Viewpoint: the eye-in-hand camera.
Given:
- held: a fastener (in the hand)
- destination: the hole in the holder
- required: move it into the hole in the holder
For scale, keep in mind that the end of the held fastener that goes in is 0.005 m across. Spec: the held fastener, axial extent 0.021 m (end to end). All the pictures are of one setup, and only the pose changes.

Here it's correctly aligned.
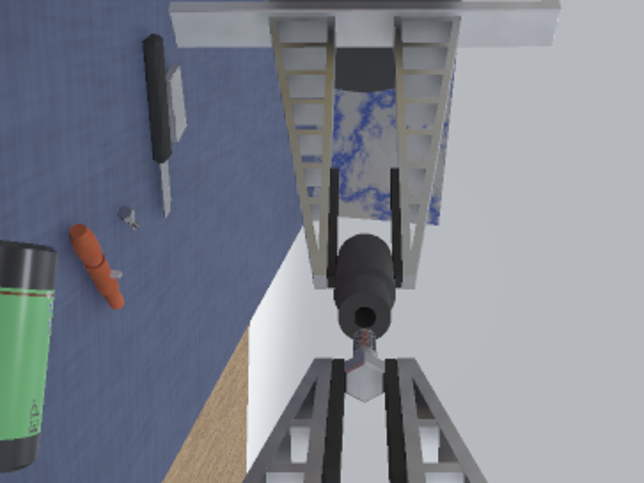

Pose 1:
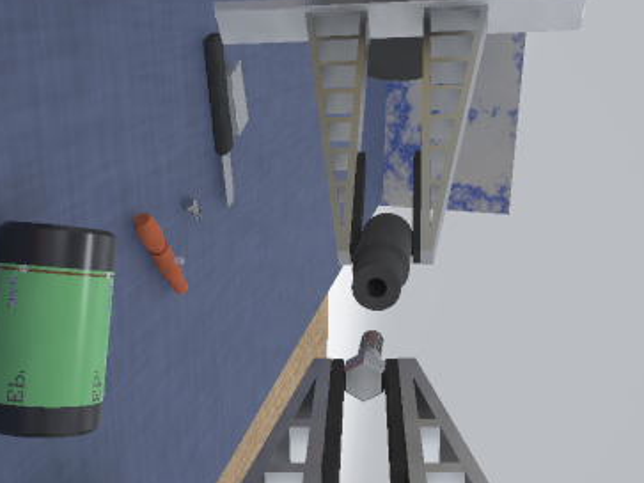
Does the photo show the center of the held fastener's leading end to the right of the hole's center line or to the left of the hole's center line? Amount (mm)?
Right, 1.6 mm
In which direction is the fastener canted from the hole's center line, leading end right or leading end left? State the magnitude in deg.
Right, 0.4°
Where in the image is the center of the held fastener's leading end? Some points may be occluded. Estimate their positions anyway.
[372, 340]
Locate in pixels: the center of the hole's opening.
[376, 287]
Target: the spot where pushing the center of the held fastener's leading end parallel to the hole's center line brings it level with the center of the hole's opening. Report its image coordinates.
[381, 292]

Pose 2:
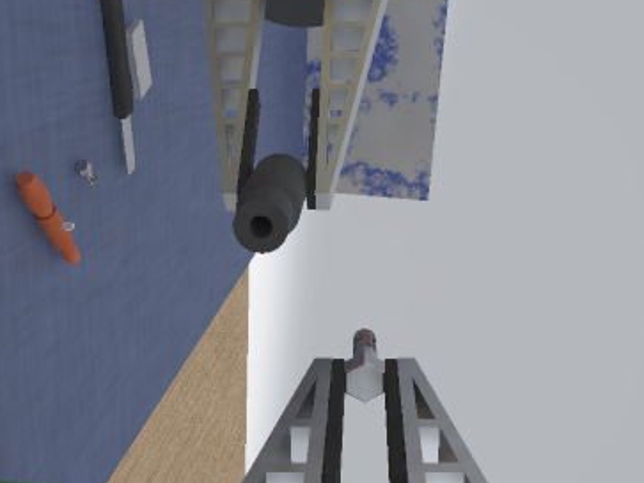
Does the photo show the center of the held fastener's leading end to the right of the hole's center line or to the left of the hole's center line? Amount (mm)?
Right, 26.6 mm
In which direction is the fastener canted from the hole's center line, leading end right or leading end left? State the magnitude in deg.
0.0°
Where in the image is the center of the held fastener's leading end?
[364, 338]
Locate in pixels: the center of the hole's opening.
[260, 227]
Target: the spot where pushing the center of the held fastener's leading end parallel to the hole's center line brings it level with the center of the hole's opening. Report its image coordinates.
[364, 316]

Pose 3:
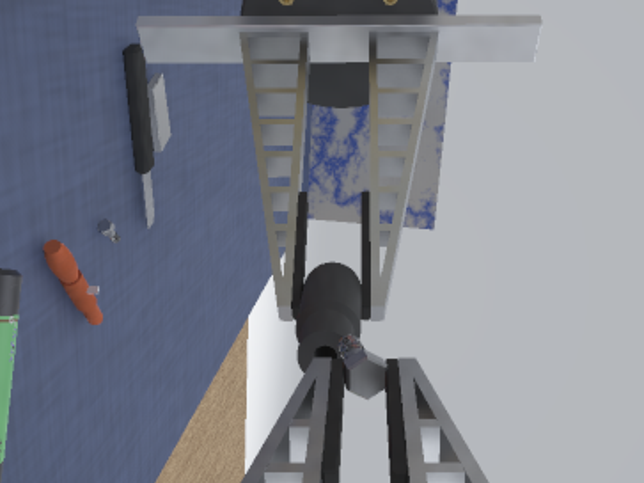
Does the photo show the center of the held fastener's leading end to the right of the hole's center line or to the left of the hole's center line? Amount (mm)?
Right, 5.0 mm
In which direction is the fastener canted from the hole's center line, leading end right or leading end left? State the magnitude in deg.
Left, 10.4°
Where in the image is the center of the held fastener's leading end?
[349, 345]
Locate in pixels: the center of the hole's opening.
[325, 356]
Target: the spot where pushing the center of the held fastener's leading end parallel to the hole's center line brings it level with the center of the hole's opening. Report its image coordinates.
[349, 344]

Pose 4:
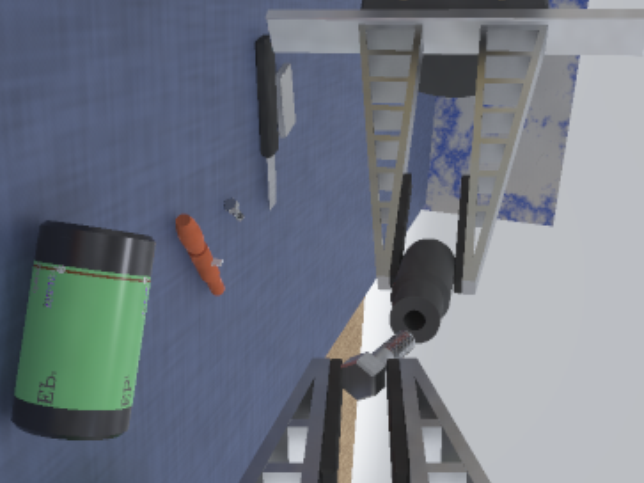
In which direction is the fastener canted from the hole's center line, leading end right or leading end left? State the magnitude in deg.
Right, 19.5°
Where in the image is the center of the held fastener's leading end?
[405, 340]
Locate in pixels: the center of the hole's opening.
[414, 320]
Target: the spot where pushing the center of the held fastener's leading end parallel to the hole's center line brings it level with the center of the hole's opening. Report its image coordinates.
[415, 303]
